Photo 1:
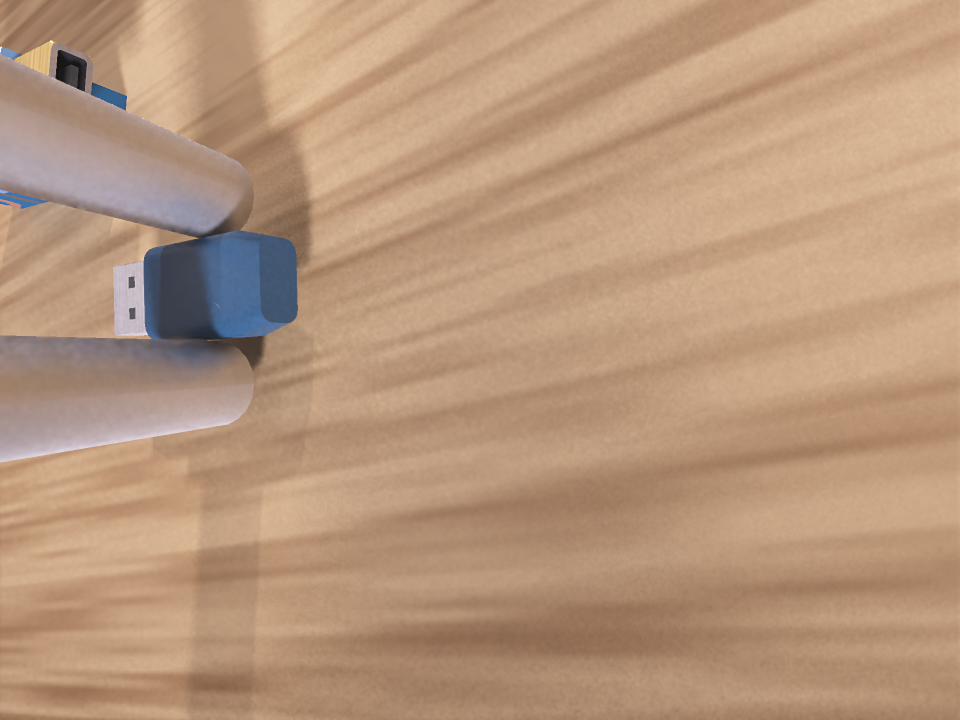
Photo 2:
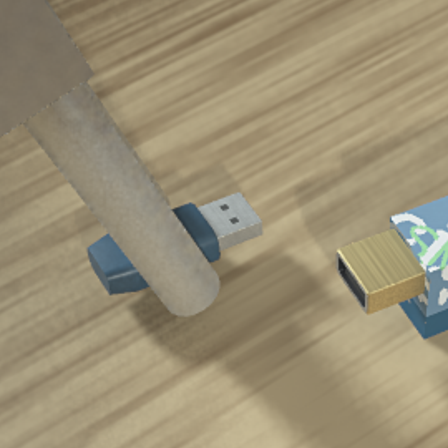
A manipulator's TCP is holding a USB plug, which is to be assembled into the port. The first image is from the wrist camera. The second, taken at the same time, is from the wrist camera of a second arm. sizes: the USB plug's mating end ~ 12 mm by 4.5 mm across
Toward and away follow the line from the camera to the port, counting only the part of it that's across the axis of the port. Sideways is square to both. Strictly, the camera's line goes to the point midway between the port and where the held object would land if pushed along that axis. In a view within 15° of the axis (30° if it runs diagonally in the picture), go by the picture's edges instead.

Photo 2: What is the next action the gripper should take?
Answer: Twist the USB plug 5 degrees clockwise, as seen from its rear end. Shift the USB plug 23 mm toward the bottom of the picture and 30 mm nearer to the camera. Then push it straight in.
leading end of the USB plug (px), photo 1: x=125, y=301
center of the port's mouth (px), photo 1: x=69, y=89
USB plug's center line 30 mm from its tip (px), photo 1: x=237, y=285
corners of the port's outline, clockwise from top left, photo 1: x=57, y=48, x=87, y=60, x=81, y=128, x=51, y=118
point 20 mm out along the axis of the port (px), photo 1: x=134, y=61
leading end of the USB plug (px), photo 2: x=251, y=212
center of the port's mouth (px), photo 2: x=351, y=282
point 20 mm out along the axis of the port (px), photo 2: x=271, y=313
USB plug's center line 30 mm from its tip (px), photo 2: x=136, y=257
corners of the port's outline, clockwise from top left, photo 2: x=338, y=256, x=365, y=294, x=364, y=309, x=338, y=271
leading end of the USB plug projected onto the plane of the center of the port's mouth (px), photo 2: x=279, y=202
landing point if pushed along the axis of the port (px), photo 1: x=102, y=303
